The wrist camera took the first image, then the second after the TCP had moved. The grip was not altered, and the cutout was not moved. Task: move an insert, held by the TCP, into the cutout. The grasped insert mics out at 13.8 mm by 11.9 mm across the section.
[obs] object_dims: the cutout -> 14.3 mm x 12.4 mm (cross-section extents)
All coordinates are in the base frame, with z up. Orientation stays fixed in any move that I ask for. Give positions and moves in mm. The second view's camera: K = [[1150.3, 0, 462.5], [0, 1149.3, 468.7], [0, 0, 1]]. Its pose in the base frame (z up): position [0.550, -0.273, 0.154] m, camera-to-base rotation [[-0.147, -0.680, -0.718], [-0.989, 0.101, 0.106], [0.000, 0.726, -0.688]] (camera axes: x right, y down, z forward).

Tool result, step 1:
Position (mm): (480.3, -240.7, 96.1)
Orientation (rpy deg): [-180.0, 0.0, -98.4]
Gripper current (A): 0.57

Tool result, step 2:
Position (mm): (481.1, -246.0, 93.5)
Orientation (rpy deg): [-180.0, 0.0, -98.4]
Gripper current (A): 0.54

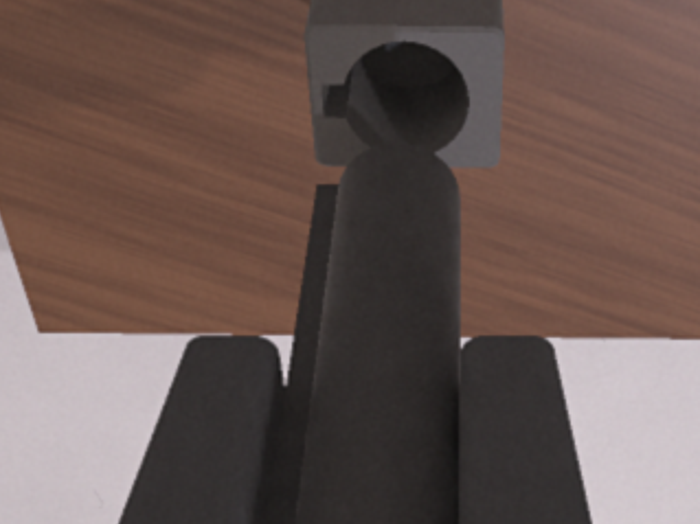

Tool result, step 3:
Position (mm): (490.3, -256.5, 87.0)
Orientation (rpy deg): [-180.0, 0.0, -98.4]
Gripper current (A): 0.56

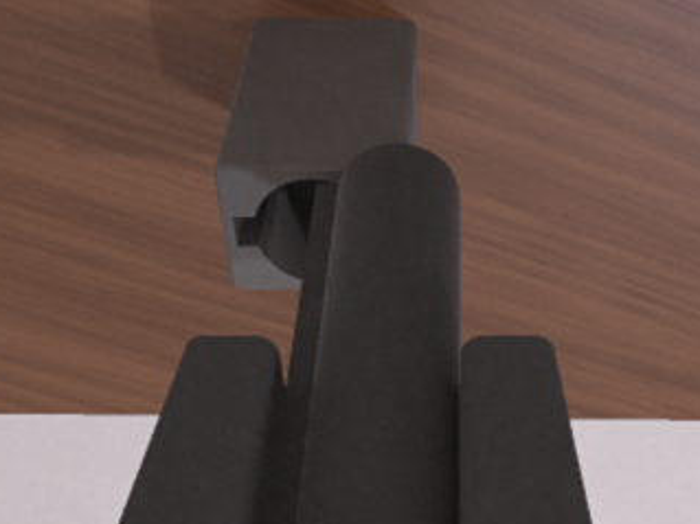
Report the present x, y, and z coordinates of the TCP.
(490.3, -256.5, 87.0)
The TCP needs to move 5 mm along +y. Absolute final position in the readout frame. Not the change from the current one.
(490.3, -251.5, 87.0)
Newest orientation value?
[-180.0, 0.0, -98.4]
